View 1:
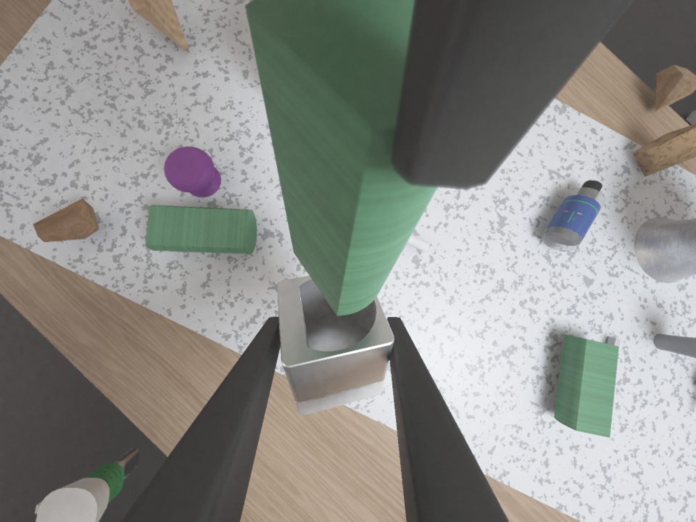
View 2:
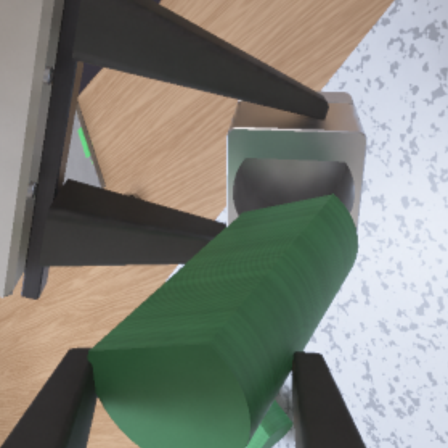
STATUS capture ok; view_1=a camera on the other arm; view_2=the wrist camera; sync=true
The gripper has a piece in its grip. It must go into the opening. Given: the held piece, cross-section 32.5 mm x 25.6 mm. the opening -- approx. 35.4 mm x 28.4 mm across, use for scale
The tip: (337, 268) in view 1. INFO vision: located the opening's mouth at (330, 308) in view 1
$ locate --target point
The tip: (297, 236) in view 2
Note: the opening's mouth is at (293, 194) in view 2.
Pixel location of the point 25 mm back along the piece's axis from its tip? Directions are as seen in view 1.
(342, 227)
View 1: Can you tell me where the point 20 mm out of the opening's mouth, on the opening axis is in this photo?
(328, 271)
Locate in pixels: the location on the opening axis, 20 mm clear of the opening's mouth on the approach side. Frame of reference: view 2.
(293, 225)
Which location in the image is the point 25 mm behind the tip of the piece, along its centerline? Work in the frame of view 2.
(259, 281)
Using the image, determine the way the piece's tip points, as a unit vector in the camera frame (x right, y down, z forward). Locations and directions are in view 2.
[0.45, -0.36, 0.82]
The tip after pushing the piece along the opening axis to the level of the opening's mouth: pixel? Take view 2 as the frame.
(296, 205)
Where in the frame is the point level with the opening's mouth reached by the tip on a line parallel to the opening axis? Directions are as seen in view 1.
(338, 304)
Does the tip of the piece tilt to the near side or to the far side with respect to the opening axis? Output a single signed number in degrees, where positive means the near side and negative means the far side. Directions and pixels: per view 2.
-1
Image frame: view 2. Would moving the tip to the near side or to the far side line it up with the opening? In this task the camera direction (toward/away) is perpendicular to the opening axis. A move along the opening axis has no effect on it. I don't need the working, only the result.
Near side
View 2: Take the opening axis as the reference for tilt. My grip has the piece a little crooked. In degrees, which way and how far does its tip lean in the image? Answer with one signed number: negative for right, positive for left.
-21°
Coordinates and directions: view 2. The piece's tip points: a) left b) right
b
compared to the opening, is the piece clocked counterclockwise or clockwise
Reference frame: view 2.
counterclockwise
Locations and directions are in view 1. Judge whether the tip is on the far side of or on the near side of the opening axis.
Far side
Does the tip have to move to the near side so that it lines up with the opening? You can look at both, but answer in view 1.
Yes
